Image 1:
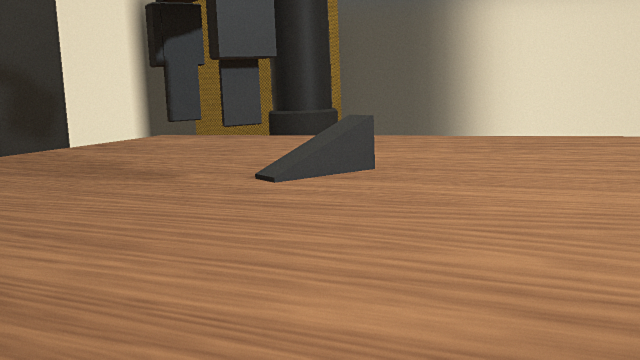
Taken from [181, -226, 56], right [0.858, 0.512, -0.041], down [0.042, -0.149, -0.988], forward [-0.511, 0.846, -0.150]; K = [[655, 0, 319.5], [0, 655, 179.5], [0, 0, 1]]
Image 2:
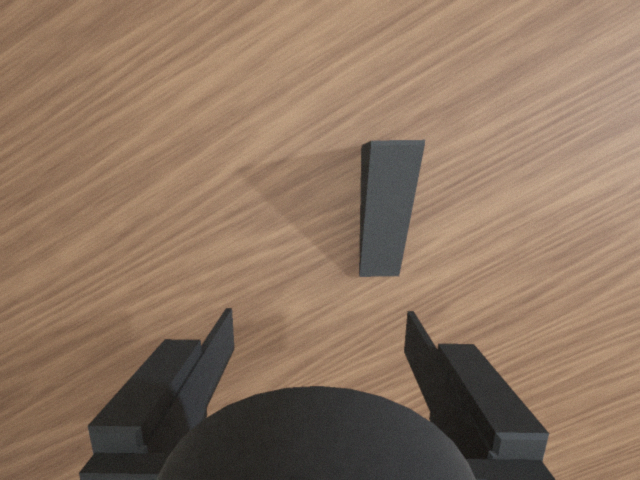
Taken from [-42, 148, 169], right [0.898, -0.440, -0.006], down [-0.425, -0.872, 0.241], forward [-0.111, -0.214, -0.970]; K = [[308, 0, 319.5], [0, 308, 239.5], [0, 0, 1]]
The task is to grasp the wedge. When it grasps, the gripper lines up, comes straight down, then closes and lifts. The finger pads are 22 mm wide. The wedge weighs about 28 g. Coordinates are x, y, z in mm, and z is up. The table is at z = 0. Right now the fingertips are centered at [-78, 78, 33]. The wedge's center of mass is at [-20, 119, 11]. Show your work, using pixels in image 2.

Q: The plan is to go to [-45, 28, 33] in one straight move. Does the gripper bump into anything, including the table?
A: Path of the gripper's tip: [319, 329] to [419, 383]
Height above the table: 33 mm to 33 mm
Nothing is in the way.
Answer: No.
